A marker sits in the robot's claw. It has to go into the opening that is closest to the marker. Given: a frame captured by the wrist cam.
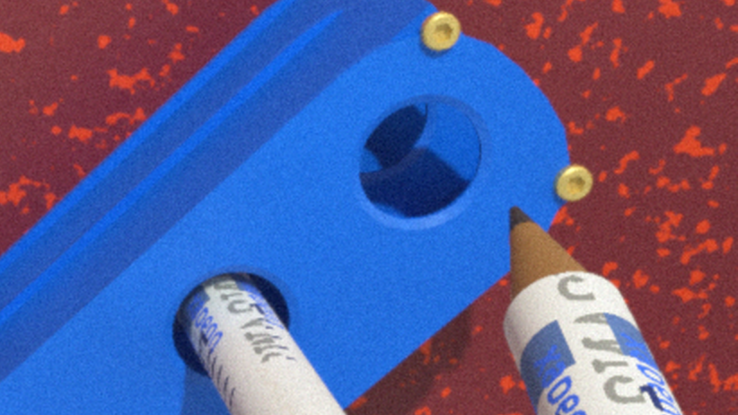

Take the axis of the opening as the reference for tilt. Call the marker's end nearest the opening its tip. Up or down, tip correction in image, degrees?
Down 12°
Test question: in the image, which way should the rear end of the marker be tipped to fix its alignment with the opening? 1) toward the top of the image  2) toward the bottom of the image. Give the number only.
1
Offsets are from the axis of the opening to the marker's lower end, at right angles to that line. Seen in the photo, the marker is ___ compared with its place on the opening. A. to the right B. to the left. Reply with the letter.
B
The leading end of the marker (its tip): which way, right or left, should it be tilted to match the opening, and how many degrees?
Left, 8°
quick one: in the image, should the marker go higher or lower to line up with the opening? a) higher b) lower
b
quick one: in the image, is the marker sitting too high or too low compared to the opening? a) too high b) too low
a
